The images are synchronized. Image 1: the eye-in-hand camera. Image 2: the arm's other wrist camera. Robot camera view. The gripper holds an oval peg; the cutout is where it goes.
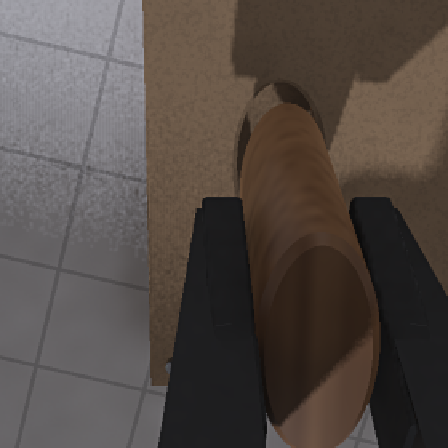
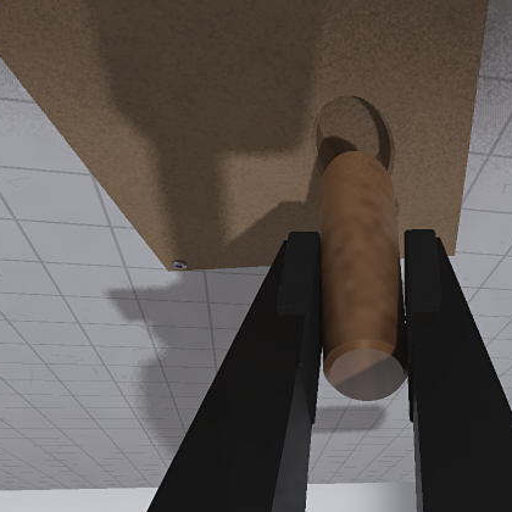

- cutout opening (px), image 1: [279, 165]
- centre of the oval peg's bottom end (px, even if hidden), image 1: [284, 186]
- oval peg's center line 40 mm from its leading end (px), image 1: [314, 336]
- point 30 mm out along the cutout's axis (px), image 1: [301, 253]
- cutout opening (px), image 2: [354, 153]
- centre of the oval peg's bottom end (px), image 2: [358, 196]
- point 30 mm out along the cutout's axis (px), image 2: [357, 265]
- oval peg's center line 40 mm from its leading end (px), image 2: [366, 362]
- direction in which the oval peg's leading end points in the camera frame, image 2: [-0.07, -0.89, 0.44]
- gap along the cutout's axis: 11.2 mm
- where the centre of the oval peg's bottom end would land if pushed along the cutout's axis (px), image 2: [356, 157]
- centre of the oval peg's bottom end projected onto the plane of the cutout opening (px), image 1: [277, 158]
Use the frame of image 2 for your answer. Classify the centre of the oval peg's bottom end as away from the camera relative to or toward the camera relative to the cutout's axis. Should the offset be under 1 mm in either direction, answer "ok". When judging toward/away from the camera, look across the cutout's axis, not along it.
away
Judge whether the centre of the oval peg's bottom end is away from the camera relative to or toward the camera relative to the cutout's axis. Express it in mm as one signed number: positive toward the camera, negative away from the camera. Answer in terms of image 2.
-1.5
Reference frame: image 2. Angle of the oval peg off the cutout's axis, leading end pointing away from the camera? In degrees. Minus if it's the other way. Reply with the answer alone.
0
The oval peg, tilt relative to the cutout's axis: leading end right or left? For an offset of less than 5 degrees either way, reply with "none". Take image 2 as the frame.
none
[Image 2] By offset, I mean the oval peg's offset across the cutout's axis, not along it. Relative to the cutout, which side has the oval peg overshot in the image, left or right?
Right
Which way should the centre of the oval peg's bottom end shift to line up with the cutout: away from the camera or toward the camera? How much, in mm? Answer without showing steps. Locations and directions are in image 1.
away, 1.7 mm
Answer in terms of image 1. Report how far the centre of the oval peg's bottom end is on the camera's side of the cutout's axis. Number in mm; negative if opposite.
1.7
